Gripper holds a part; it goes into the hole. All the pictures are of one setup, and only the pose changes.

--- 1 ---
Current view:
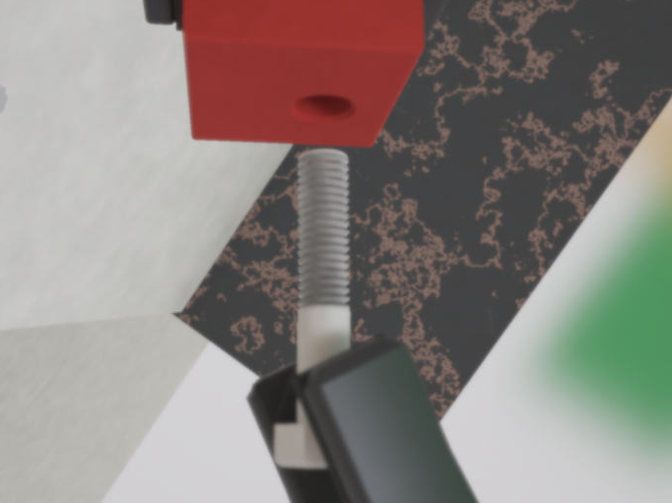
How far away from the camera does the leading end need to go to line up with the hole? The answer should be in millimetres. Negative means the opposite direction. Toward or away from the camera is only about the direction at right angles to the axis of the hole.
0.0

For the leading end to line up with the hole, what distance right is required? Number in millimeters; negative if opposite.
0.0

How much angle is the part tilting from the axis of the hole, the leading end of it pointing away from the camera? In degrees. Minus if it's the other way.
0

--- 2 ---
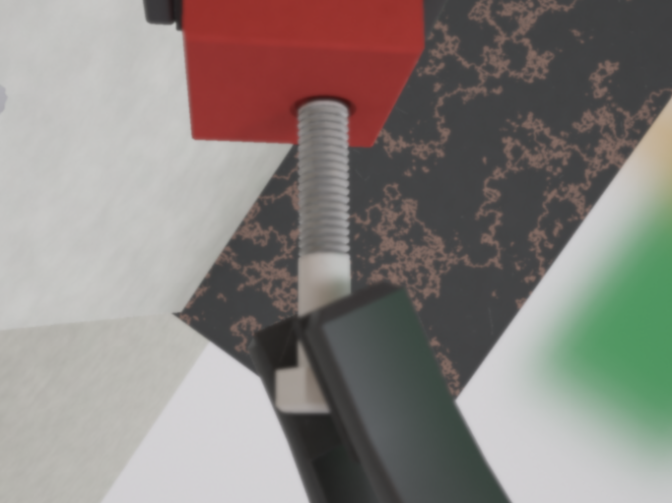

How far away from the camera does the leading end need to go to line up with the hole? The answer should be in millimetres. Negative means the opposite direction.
0.0

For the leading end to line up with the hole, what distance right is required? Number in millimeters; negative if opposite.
0.0

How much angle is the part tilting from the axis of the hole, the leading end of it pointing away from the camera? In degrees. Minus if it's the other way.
0

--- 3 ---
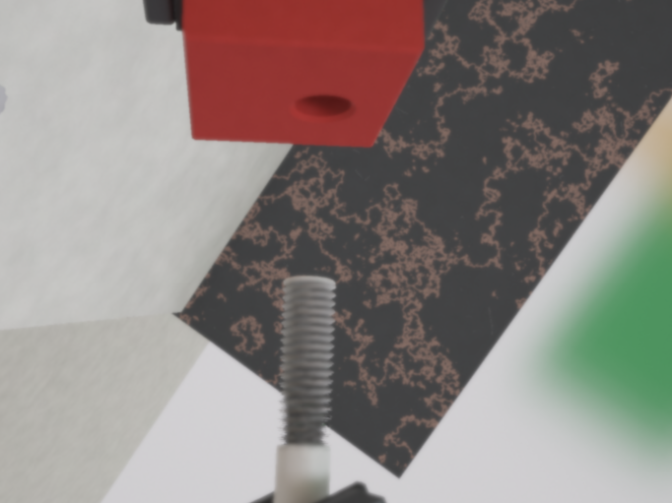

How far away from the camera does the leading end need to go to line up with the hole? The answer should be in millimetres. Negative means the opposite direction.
+1.2

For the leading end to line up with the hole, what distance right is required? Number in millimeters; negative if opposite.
+2.2

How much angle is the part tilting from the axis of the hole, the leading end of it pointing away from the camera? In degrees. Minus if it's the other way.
+1

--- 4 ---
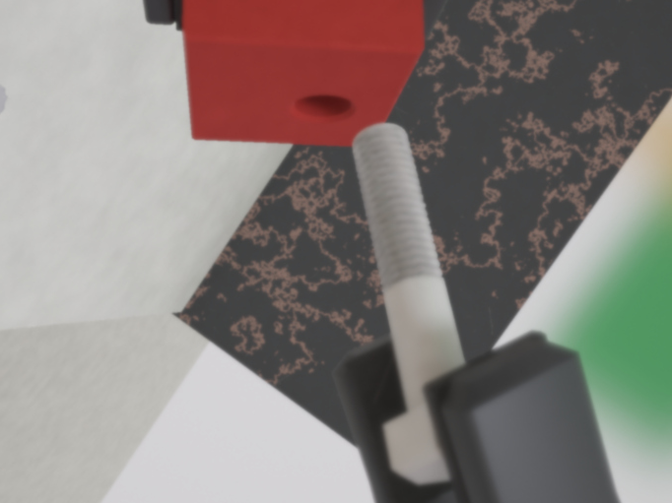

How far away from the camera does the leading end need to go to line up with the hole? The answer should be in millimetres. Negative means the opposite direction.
+11.0

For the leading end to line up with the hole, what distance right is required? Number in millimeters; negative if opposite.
-8.3

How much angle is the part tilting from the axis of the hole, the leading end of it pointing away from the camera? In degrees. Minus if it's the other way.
+16

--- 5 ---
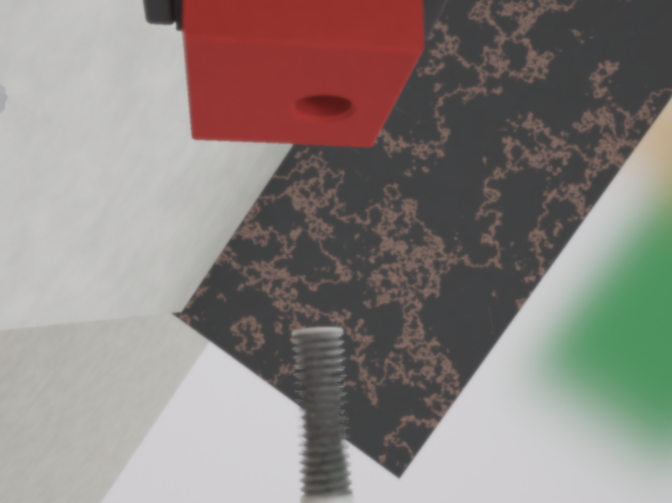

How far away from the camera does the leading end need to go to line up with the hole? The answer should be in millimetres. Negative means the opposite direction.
-0.9

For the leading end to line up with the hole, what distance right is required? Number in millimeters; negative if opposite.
+1.1

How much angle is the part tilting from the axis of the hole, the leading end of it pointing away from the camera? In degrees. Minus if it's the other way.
-2

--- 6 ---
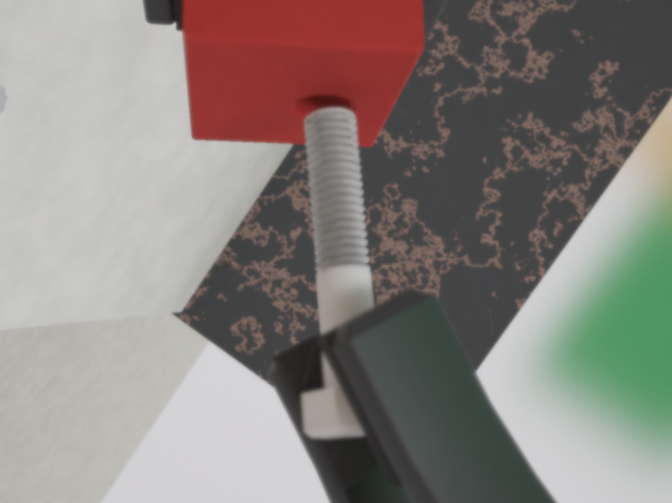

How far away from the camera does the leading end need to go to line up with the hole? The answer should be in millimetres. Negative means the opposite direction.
+4.8

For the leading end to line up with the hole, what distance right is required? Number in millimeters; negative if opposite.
-1.0

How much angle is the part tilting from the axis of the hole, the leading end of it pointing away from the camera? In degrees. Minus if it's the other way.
+3

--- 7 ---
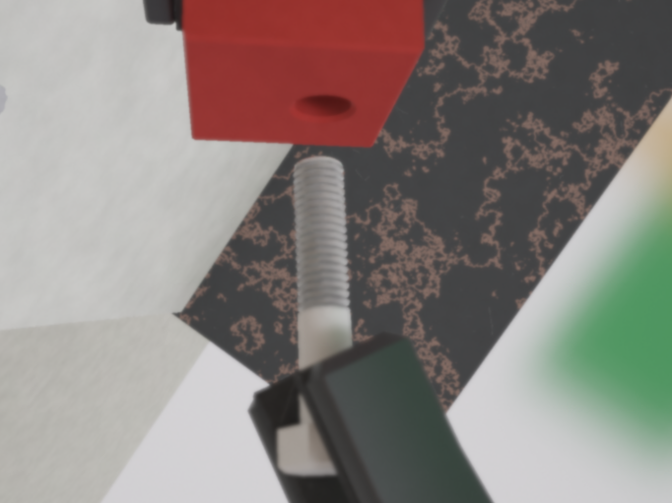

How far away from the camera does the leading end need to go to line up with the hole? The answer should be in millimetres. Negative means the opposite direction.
-1.8

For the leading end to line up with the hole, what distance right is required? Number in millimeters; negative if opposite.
+0.8

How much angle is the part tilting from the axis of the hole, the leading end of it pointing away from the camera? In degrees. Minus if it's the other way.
+7

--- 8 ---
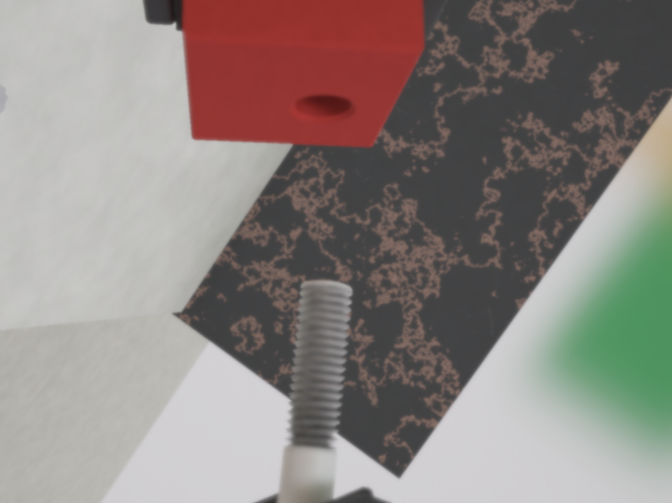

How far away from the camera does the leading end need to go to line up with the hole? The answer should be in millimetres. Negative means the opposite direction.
-0.1

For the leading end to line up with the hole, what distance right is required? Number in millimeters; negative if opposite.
-0.3

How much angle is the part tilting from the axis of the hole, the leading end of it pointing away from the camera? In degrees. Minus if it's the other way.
+3
